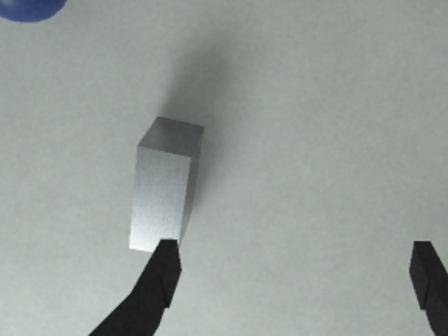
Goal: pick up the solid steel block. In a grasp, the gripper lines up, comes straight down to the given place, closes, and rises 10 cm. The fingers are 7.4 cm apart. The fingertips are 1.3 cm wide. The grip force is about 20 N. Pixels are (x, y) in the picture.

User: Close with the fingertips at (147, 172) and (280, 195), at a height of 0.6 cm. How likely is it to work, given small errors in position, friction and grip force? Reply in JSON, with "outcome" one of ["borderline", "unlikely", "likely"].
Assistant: {"outcome": "borderline"}
